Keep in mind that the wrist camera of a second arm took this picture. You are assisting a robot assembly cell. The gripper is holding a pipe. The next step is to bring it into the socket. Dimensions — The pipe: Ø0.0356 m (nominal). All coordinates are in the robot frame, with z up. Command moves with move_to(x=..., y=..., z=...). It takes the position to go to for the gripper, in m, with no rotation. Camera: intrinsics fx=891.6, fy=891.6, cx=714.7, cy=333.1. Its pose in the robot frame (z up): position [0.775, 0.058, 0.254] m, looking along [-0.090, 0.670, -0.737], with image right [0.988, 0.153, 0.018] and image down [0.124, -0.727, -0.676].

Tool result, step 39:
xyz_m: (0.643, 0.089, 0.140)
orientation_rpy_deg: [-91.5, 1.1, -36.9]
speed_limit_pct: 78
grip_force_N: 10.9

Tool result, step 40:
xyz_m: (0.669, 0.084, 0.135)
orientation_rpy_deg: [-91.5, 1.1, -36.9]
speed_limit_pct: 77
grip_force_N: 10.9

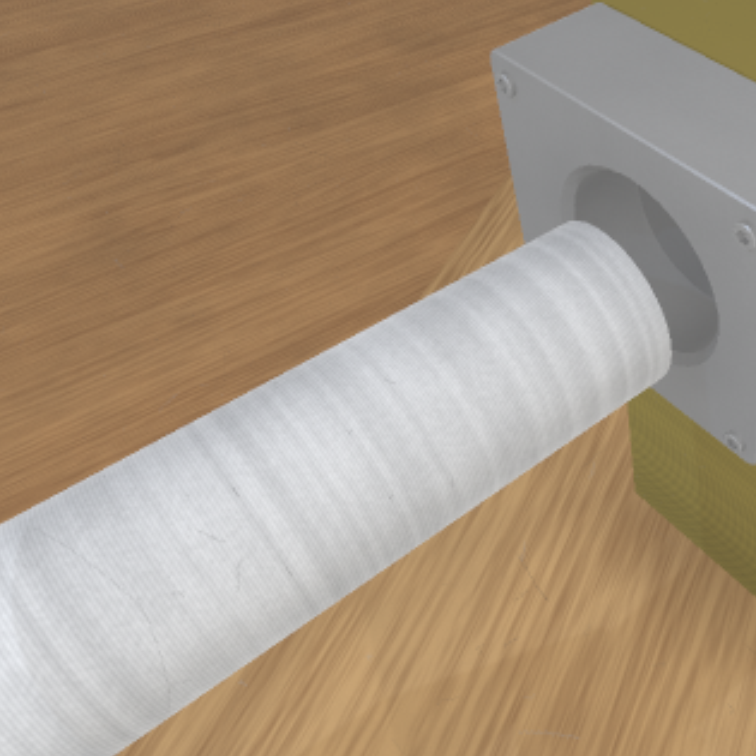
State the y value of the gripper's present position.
0.084 m
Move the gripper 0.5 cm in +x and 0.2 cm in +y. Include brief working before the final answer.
Now at (0.669, 0.084, 0.135)
Move by (0.005, 0.002, 0.000)
x: 0.669 + 0.005 = 0.674
y: 0.084 + 0.002 = 0.086
z: 0.135 + 0.000 = 0.135
Final answer: move_to(x=0.674, y=0.086, z=0.135)
